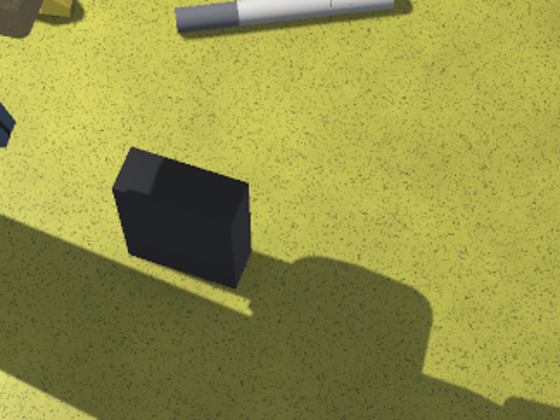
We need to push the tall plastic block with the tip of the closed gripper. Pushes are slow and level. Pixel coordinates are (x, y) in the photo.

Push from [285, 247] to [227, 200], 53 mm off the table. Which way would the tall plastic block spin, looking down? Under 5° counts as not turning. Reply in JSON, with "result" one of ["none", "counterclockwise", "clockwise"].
{"result": "counterclockwise"}
